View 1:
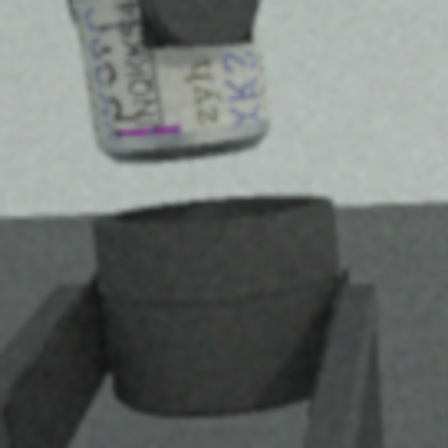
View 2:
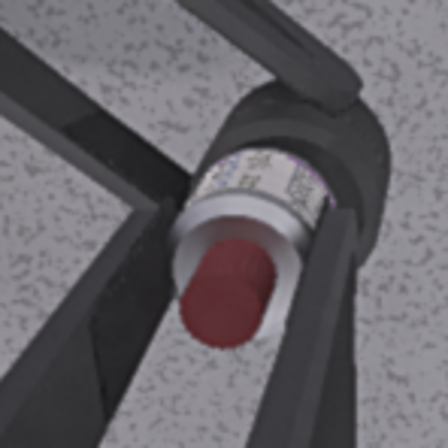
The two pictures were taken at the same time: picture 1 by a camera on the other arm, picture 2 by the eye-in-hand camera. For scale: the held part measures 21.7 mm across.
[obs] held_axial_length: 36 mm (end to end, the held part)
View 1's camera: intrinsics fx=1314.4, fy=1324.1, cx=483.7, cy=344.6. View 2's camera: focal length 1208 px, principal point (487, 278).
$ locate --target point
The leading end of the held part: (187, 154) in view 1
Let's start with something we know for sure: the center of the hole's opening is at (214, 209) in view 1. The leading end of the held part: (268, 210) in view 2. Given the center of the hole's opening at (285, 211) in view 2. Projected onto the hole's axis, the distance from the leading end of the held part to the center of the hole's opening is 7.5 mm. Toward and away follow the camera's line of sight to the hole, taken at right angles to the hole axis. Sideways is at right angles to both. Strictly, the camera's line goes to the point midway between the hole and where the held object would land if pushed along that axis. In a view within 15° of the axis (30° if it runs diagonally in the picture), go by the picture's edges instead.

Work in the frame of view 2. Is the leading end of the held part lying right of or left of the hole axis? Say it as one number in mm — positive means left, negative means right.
2.6
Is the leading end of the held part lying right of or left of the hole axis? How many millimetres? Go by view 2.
Left, 2.6 mm
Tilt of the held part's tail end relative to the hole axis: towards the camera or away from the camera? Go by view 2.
Towards
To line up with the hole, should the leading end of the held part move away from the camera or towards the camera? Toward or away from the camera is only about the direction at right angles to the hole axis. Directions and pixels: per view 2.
Away
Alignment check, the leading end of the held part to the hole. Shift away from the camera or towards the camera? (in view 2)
Away
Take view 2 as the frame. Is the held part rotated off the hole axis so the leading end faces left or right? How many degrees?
Right, 1°
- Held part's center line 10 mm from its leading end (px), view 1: (175, 74)
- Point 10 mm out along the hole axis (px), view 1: (205, 131)
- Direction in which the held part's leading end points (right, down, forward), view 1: [0.09, 0.96, 0.25]
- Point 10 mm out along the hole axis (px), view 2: (276, 236)
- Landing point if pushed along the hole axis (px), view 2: (275, 191)
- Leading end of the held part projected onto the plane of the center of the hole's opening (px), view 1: (194, 213)
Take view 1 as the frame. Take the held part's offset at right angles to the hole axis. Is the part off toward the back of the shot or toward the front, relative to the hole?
Toward the front
